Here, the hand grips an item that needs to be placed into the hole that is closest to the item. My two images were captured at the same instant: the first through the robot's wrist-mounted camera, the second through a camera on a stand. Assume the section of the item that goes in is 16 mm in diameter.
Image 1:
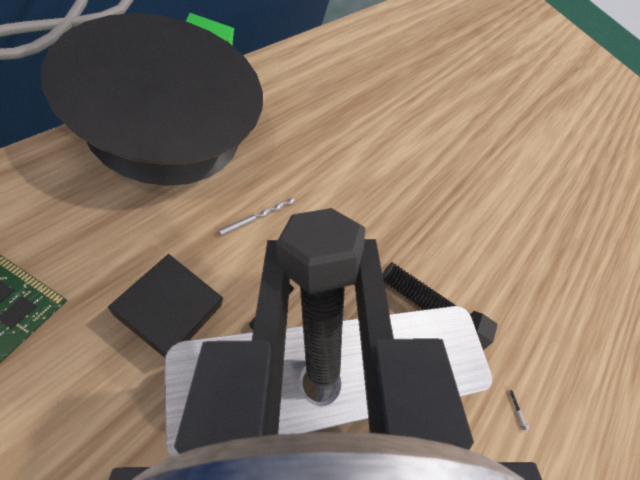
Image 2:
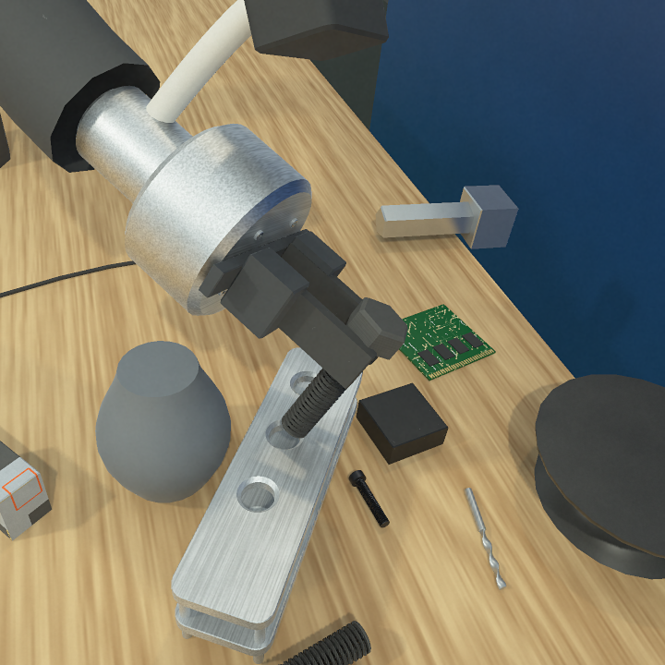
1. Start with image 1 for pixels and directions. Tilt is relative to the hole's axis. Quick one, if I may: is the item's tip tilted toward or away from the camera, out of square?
Away
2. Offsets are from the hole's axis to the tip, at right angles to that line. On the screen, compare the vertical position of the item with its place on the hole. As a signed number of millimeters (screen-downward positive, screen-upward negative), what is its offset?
-4 mm
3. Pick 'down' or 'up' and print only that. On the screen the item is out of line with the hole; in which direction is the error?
up
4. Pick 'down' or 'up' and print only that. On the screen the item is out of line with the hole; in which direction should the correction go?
down
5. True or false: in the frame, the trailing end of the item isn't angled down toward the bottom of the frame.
True
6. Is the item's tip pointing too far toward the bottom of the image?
Yes
